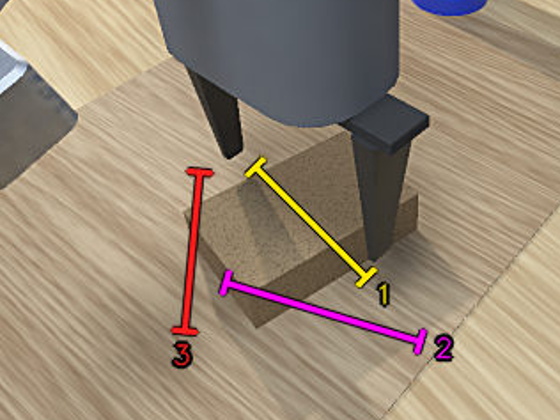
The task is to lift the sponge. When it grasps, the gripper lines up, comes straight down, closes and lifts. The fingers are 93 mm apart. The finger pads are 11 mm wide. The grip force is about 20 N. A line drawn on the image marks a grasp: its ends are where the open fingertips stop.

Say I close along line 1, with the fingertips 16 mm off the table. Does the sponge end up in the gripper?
Yes
